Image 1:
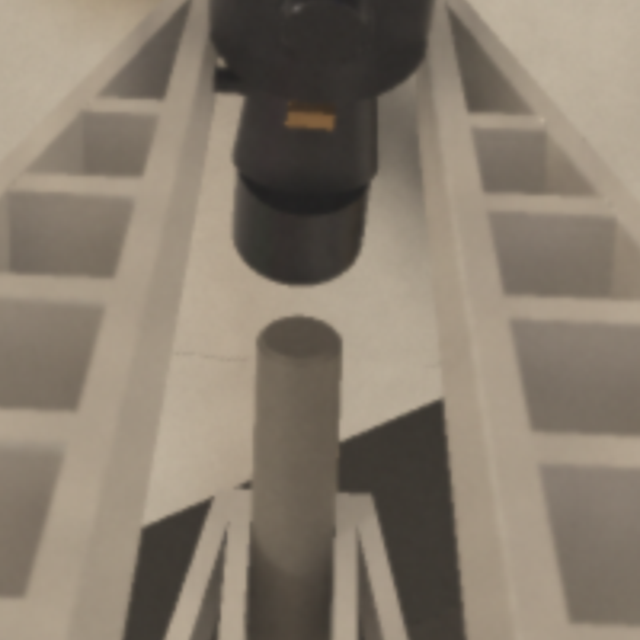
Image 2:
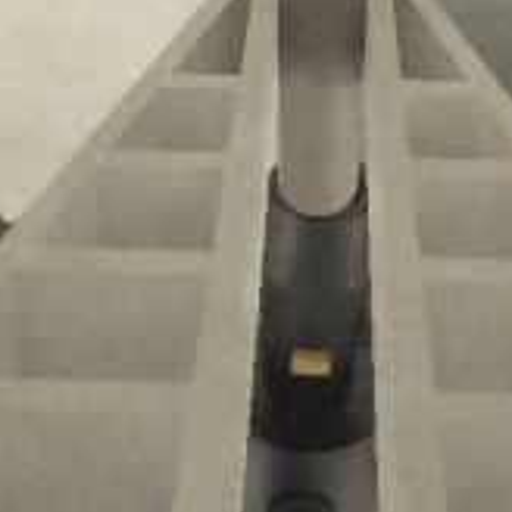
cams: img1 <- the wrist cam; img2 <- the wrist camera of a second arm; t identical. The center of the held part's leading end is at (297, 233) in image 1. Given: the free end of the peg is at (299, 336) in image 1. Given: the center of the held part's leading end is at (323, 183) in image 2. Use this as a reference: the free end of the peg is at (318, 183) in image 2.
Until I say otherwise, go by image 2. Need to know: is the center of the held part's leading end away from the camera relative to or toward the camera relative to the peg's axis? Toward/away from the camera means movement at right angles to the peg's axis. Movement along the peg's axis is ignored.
away

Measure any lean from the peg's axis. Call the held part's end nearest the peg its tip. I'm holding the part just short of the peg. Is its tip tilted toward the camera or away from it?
Away from the camera.

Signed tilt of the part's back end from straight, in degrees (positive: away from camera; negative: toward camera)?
-21.8°
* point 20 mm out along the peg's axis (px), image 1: (307, 134)
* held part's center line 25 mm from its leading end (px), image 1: (317, 38)
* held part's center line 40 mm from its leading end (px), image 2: (299, 480)
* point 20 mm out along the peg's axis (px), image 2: (315, 289)
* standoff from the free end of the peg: 7.6 mm
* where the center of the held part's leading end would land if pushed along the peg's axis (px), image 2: (325, 141)
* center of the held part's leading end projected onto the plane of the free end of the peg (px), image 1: (294, 306)

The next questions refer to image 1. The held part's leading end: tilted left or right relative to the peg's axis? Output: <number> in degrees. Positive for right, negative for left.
-2.6
